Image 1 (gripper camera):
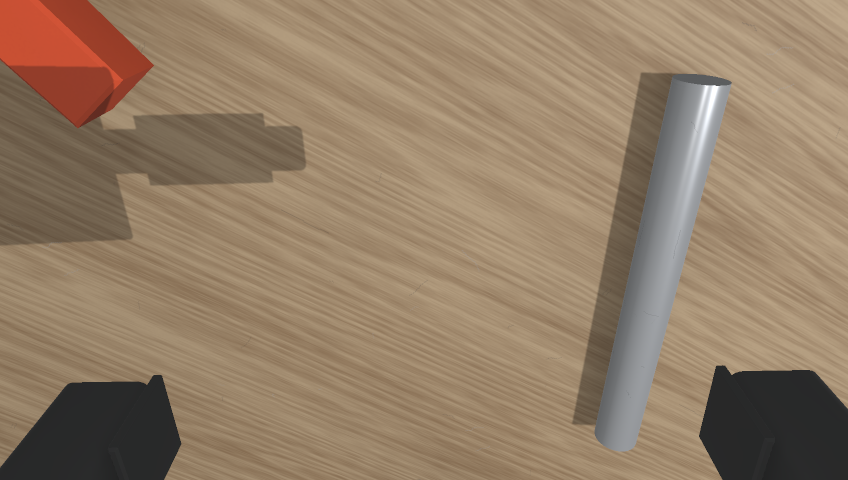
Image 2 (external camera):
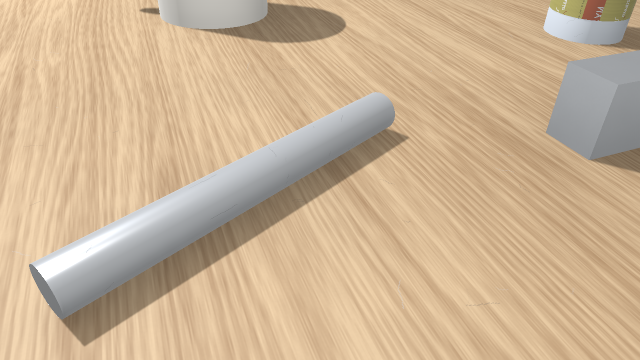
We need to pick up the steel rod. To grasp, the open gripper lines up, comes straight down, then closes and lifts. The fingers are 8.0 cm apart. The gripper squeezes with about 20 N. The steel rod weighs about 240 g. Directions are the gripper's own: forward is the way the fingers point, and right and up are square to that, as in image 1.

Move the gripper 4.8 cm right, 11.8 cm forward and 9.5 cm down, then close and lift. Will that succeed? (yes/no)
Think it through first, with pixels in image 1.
Open fingertips: [458, 380] and [660, 377]
Their height above the table: 0.5 cm
Way in: clear.
The fingers overlap it by 1.2 cm from their tips.
Width at the pads: 1.9 cm
Once gripped, the pads press on it head-on.
Weight: about 240 g
Center of mass: [651, 285], 4.5 cm horizontally from the middle of where it's gripped
The pads can hold that.
Answer: yes

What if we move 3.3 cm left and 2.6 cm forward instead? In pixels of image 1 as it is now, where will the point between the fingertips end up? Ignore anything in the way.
[263, 312]

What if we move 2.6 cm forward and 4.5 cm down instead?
[439, 478]

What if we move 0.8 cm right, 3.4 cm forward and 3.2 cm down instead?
[474, 408]
